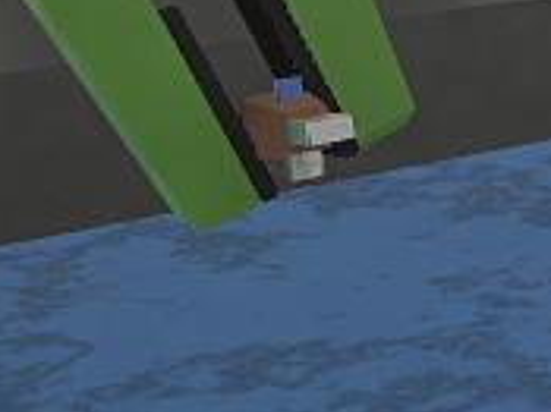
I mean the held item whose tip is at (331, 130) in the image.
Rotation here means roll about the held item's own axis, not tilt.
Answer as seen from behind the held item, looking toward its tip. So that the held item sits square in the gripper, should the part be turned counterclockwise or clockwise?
Clockwise

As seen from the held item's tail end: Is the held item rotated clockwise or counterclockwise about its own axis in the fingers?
Counterclockwise
